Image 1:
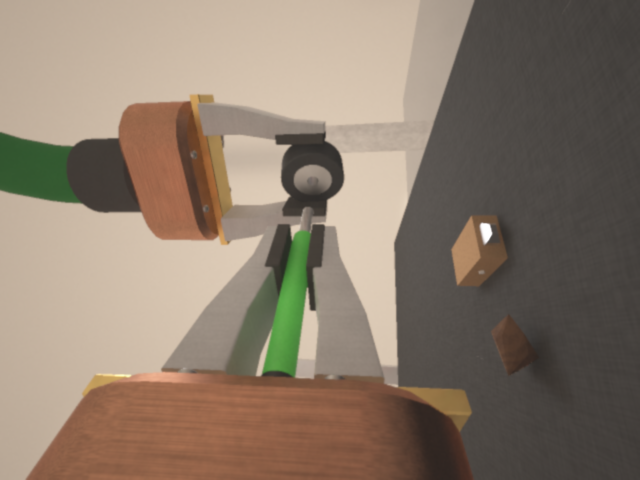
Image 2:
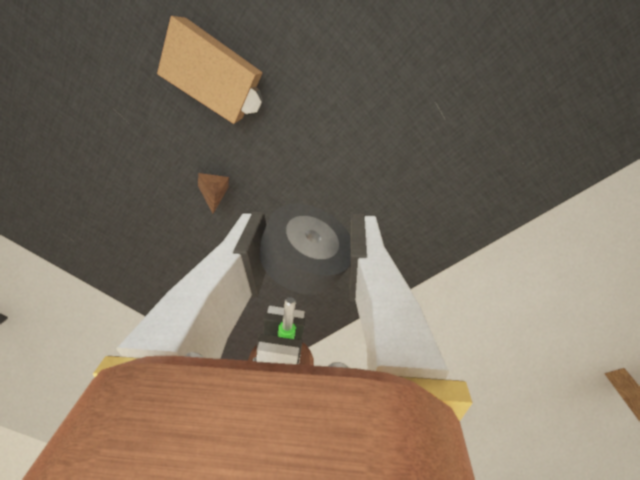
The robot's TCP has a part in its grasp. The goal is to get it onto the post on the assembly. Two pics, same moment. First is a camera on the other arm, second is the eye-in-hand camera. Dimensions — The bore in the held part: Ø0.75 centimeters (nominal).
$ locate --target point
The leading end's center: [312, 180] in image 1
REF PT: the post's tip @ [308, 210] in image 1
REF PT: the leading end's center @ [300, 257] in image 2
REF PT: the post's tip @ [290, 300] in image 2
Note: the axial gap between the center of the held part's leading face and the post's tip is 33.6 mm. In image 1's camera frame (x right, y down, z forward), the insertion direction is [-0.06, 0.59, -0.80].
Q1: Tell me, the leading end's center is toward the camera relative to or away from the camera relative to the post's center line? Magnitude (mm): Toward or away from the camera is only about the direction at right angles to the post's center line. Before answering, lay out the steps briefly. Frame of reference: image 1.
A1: Image 1: leading end at [312, 180], post at [308, 210]
Image 2: leading end at [300, 257], post at [290, 300]
Let g be the gap along the axis, d the offset away from image 1's camera, and s the offset to the right in image 1
s ≈ -0.7 mm
In image 1 it looks 19.6 mm out along the axis: 0.52 g - 0.86 d = 19.6
In image 2 it looks 2.7 mm across the axis (right is positive): -0.99 d - 0.15 s = 2.7
Solving: g = 33.4 mm, d = -2.6 mm
Final answer: Toward, 2.6 mm
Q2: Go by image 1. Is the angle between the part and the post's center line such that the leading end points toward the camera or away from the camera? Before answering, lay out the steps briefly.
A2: Leading end at [312, 180]
10 mm back along its center line: [312, 171]
If it were straight, that would be at [313, 174]
The difference has a component of 3.4 px toward the camera
At about 1.39 px/mm, that's 3.4 / 1.39 = 2.4 mm
Its tail end leans asin(2.4 / 10) = 14° that way, so its leading end points away from the camera
Final answer: Away
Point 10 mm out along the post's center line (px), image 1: [309, 202]
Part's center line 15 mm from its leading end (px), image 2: [312, 237]
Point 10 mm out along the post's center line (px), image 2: [291, 288]
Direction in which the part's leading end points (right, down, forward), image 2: [-0.39, 0.64, 0.67]
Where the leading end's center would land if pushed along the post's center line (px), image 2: [295, 301]
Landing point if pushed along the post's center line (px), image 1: [307, 206]
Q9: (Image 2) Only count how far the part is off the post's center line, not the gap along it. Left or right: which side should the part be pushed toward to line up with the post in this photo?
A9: left
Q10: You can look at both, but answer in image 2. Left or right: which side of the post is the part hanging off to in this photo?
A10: right
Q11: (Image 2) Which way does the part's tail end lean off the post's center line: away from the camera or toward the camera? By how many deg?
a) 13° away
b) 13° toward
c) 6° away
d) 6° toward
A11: d
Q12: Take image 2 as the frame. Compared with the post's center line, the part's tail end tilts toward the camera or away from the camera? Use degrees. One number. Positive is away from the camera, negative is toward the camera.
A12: -6
